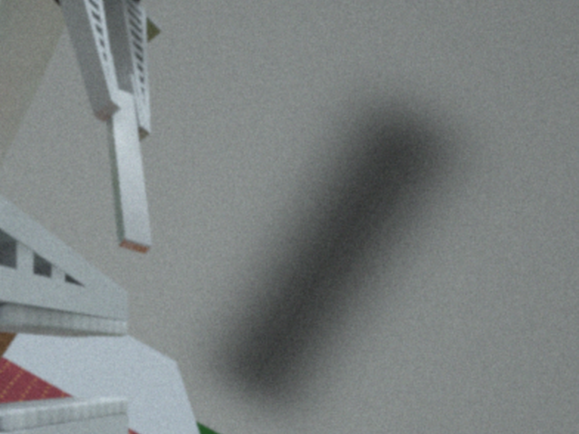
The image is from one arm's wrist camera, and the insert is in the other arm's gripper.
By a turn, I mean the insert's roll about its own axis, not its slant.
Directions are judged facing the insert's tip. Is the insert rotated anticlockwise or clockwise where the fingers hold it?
Anticlockwise
